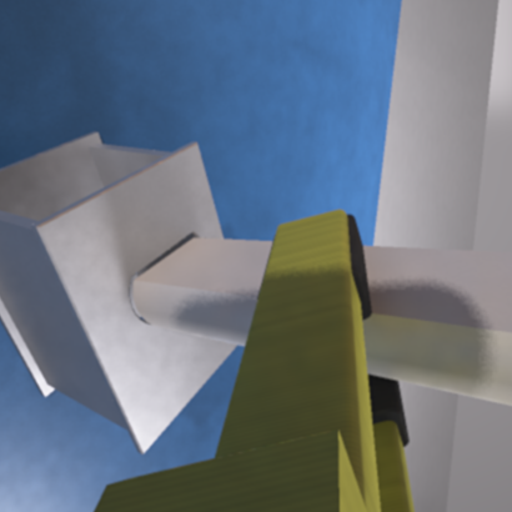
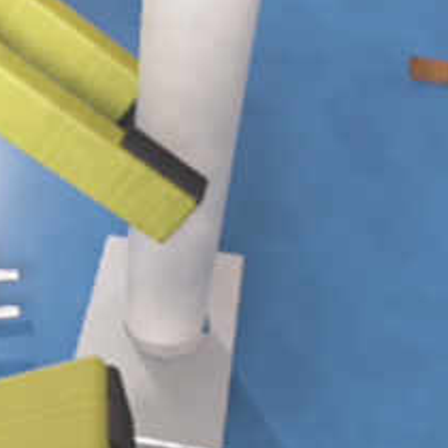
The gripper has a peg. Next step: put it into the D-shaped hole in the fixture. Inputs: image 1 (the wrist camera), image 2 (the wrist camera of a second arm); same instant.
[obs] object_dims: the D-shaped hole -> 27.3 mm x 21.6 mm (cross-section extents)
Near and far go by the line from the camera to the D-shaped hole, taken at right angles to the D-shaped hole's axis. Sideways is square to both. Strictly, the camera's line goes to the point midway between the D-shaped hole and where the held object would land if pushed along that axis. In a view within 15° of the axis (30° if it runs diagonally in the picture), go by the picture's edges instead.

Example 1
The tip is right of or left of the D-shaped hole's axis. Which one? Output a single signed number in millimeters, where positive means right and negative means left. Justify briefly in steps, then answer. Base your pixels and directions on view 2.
Tip at (163, 318), D-shaped hole at (166, 321)
Gap along the axis ≈ 1.4 mm
Pushed straight in, it lands at (163, 321)
Its miss has a component of 3.3 px left
Scale that way ≈ 3.08 px/mm
Offset = 3.3 / 3.08 = 1.1 mm
=> -1.1

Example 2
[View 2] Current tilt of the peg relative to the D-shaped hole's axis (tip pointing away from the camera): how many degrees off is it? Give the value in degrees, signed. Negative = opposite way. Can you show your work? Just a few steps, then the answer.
If it were straight, the peg would be seen about 37° from end-on
It's seen about 47° from end-on
Its rear end leans 47 - 37 = 10° farther from the camera, so its tip points closer to the camera
=> -10

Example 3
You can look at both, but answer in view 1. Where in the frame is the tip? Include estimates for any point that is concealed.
(172, 279)

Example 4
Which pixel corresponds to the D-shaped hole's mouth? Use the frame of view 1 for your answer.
(172, 275)

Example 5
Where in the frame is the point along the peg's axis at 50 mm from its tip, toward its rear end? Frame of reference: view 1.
(308, 296)

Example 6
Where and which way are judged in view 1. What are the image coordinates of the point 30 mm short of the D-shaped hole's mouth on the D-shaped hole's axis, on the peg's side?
(251, 299)

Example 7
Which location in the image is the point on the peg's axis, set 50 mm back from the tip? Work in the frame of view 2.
(179, 187)

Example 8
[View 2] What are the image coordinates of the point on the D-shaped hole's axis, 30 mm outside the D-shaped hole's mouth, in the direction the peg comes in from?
(174, 260)

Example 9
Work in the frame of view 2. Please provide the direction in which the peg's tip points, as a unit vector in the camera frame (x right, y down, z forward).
[-0.05, 0.72, 0.69]

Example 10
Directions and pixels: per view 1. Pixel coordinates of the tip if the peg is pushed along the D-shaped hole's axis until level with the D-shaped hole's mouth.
(169, 278)
